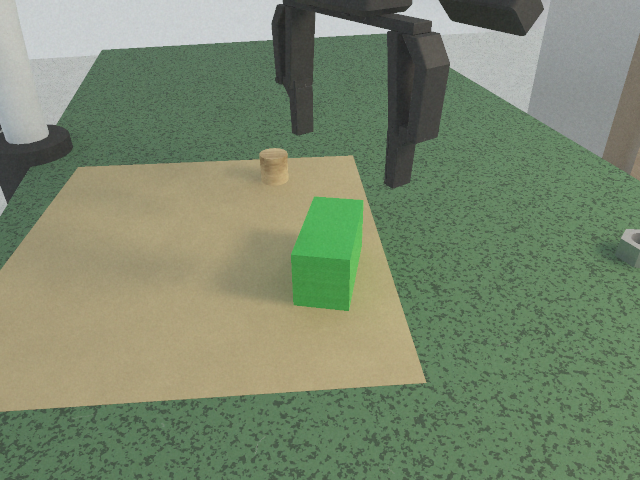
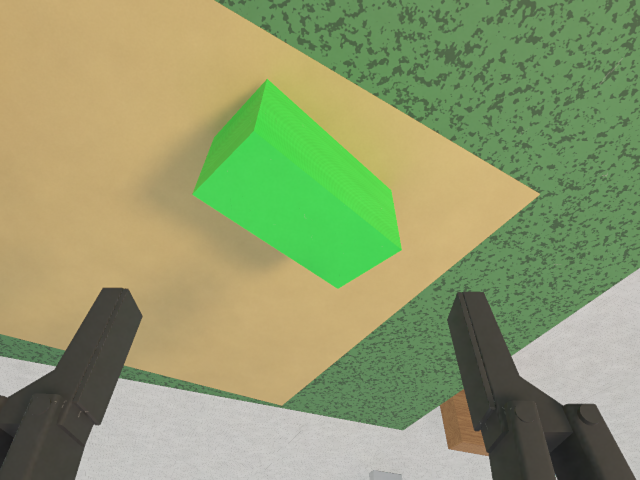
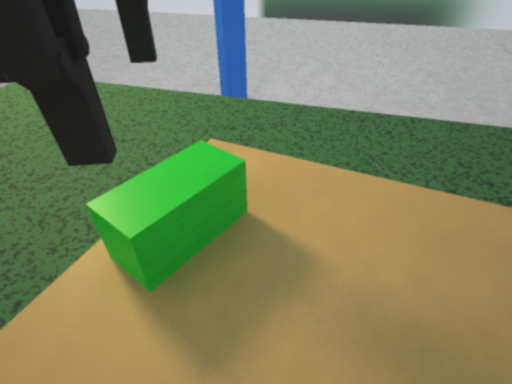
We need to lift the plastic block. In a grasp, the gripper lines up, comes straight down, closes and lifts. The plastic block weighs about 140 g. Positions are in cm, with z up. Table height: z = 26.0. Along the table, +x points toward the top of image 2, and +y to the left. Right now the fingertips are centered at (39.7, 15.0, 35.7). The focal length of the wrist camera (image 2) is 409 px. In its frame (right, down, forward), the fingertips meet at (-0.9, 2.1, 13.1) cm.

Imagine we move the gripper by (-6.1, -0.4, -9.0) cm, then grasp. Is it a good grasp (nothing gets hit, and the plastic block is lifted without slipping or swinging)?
No
